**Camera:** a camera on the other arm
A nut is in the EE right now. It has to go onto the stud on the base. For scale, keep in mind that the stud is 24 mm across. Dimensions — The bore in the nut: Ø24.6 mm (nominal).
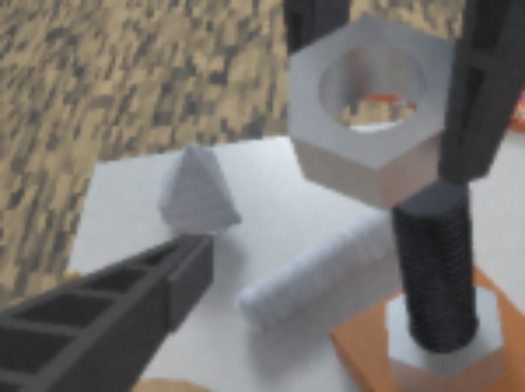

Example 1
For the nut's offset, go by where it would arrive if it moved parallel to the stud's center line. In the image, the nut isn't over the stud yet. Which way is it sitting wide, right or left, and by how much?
Left, 11 mm
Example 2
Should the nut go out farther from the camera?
Yes
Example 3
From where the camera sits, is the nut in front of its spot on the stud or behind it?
in front
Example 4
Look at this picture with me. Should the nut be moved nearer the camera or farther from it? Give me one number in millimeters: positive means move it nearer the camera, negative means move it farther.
-6 mm
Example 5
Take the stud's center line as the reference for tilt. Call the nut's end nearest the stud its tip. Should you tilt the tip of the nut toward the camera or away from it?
toward
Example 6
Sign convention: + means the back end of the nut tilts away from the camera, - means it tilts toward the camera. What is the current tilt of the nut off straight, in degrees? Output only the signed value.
-16
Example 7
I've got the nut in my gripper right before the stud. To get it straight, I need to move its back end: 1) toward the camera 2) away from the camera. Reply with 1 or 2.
2
